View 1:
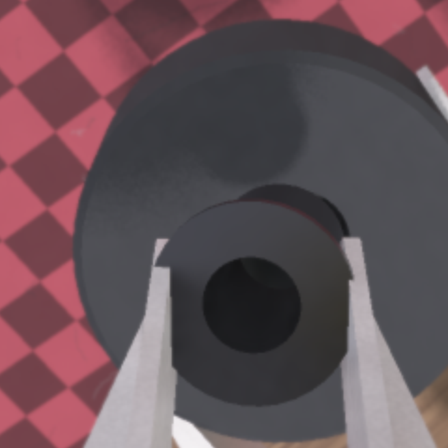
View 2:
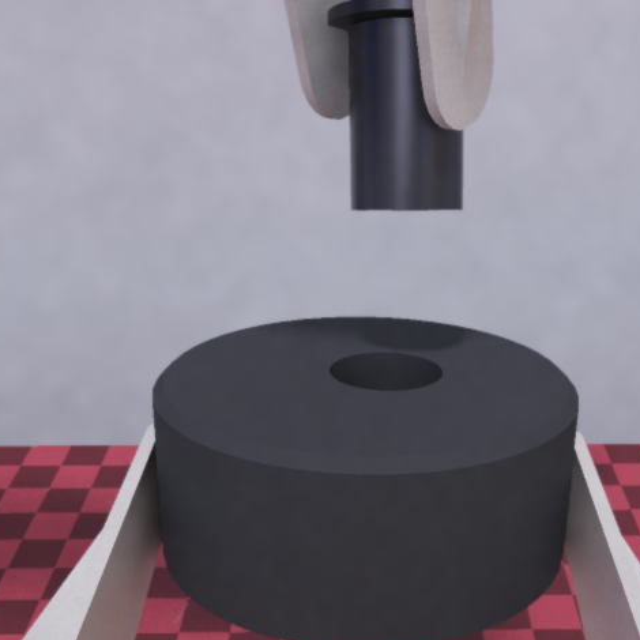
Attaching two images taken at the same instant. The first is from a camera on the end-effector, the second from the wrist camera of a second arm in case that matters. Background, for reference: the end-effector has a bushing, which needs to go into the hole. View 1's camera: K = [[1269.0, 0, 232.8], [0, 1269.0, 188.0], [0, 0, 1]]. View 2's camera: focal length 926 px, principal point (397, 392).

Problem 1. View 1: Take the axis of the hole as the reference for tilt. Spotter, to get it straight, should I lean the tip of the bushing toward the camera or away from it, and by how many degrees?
Toward the camera, 8°
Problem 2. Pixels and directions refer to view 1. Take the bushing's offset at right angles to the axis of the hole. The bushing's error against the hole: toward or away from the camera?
Toward
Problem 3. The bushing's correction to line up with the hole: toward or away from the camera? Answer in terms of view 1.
Away
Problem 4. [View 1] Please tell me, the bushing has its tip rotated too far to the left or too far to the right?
Too far to the right.
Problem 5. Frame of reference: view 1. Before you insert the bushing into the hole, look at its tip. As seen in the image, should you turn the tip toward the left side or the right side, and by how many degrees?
The left side, 7 degrees
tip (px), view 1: (279, 248)
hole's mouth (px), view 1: (292, 244)
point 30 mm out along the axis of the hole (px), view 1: (298, 313)
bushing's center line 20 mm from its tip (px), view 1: (263, 281)
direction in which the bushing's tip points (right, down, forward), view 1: [0.15, -0.17, 0.97]
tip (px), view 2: (406, 210)
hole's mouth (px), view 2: (386, 370)
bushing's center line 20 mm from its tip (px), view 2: (406, 90)
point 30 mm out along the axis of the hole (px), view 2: (390, 197)
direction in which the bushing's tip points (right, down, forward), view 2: [0.00, 0.98, 0.18]
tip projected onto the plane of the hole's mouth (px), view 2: (402, 354)
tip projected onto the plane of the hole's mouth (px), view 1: (276, 193)
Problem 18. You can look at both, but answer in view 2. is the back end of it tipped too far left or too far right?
left
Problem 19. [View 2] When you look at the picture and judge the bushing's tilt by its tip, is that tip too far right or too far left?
The tip is too far right.
